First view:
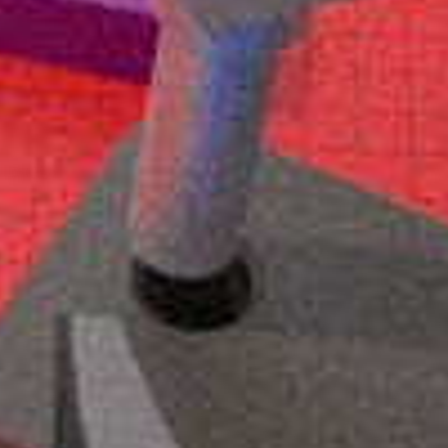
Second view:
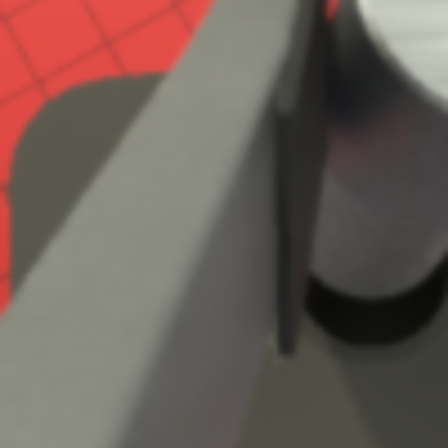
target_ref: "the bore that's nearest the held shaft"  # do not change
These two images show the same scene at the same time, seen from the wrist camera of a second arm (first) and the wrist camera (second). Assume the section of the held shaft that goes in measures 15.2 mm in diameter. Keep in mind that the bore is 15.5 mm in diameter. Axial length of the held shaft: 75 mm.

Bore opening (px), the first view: (198, 277)
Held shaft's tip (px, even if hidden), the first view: (181, 241)
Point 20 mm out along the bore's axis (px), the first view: (206, 190)
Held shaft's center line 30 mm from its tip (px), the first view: (215, 77)
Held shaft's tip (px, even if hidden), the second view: (369, 218)
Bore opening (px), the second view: (372, 263)
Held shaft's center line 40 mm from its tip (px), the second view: (430, 110)
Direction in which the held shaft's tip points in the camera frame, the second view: [-0.17, 0.41, 0.90]
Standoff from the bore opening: 0.0063 m
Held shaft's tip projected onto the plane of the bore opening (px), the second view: (371, 232)
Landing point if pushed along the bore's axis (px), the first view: (179, 267)
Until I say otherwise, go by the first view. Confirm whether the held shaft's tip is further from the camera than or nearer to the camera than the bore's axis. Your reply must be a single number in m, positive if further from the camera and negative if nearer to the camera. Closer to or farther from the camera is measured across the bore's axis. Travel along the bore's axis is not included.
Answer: 0.0013
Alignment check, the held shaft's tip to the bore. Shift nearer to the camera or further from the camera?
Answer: Nearer
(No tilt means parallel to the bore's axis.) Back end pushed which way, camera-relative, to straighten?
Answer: Toward the camera.
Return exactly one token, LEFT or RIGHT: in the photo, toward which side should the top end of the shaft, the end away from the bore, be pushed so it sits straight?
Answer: LEFT
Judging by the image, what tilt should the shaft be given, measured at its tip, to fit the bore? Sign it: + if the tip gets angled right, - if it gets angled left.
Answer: 5°
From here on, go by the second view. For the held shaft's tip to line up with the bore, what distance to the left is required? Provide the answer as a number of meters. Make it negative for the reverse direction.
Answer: -0.0001
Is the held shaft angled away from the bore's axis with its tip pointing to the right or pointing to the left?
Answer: Left
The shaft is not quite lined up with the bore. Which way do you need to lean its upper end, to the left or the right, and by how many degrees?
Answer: To the left, 9°
